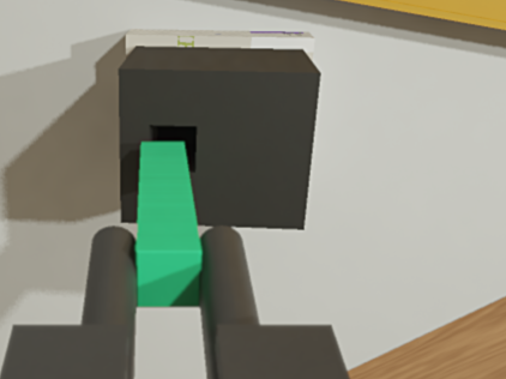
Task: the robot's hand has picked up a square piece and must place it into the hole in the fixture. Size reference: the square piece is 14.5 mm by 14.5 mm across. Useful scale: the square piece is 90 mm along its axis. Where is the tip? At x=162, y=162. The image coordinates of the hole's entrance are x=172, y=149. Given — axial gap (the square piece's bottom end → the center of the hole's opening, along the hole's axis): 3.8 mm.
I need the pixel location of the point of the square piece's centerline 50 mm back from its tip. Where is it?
x=165, y=215

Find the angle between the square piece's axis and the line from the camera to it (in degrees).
17°

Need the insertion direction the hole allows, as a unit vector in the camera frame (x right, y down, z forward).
[0.09, -0.42, 0.90]

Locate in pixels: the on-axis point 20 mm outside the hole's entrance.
x=168, y=166

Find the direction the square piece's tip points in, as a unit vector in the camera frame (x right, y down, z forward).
[0.00, -0.42, 0.91]

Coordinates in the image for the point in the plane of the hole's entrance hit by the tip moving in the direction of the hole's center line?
x=163, y=159

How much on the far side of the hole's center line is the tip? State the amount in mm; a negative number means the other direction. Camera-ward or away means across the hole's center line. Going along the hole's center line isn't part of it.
4.4

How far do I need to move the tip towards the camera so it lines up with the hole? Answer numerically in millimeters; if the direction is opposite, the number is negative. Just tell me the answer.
4.4

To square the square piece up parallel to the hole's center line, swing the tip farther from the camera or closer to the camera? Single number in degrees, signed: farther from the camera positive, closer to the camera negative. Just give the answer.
-1

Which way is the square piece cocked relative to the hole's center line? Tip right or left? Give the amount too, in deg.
Left, 5°
